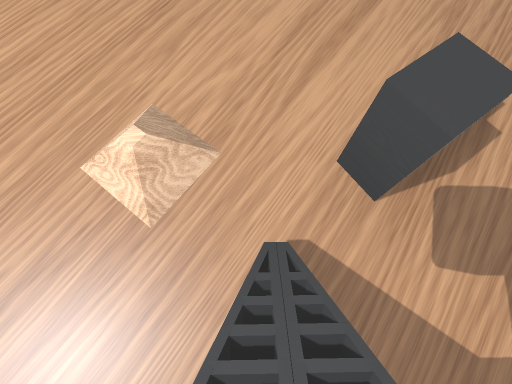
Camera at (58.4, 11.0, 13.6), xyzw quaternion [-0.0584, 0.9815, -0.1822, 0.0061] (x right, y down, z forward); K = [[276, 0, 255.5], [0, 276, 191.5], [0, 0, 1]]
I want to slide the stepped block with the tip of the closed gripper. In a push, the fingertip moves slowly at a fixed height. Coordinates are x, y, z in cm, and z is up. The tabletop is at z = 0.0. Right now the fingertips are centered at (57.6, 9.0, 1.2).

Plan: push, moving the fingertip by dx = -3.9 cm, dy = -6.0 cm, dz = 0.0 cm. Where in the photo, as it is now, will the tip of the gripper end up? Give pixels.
(362, 146)

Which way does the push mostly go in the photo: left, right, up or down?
up

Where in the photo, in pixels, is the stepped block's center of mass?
(419, 125)

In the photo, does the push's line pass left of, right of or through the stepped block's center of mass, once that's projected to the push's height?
Left of it

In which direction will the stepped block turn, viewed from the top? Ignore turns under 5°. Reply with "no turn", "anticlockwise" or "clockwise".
clockwise
